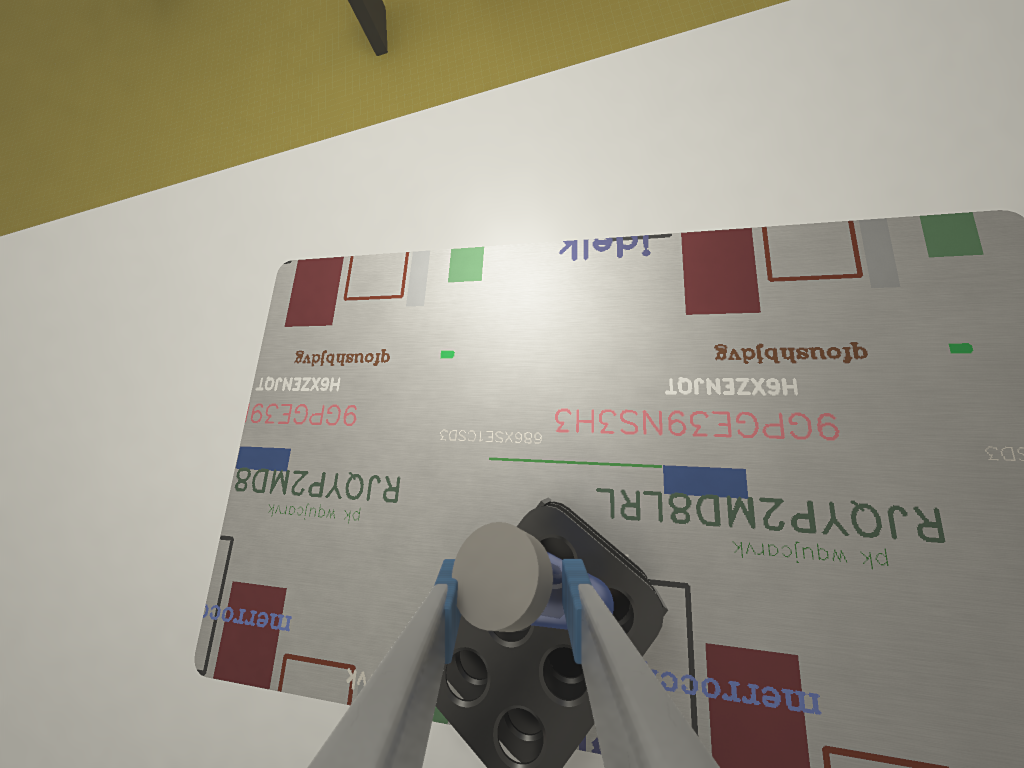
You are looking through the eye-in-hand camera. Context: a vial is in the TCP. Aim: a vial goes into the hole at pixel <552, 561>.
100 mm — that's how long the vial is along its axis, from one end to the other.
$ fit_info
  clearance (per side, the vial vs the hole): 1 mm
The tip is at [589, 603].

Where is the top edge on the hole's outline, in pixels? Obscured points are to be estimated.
[552, 537]
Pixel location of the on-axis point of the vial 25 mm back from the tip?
[573, 598]
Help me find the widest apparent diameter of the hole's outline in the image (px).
48
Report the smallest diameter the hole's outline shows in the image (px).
43
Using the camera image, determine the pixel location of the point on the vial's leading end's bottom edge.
[588, 629]
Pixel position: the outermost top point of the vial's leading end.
[590, 578]
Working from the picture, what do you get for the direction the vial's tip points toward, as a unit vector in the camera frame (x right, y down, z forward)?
[0.42, 0.52, 0.74]
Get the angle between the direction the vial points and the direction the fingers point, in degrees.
42
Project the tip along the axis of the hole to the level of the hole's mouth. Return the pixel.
[590, 584]
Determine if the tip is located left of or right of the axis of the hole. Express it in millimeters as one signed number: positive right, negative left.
20.9
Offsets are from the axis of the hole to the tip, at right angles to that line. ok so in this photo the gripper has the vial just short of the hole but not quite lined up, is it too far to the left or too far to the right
too far to the right
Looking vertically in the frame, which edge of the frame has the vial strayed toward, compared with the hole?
The bottom edge
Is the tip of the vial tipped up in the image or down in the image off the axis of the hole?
down
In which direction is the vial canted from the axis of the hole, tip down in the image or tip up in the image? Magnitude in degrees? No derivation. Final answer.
19° down
